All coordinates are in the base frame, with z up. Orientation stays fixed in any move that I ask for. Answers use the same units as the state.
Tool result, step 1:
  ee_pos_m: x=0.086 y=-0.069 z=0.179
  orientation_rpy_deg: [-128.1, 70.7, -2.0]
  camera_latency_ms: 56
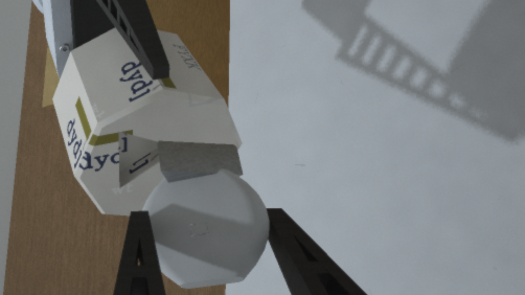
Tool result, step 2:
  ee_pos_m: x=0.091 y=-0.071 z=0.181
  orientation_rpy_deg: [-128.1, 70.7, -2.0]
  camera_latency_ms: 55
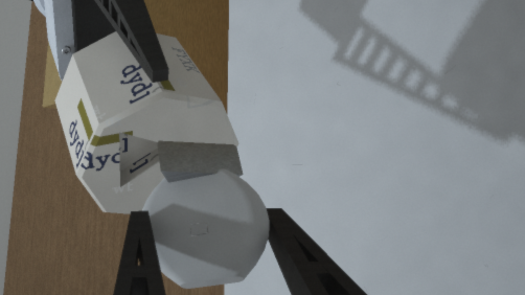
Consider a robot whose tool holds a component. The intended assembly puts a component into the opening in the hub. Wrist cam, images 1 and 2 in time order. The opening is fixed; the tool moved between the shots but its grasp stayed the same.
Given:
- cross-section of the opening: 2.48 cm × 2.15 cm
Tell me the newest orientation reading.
[-128.1, 70.7, -2.0]

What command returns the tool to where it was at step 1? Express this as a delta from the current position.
x=-0.005 y=0.002 z=-0.002
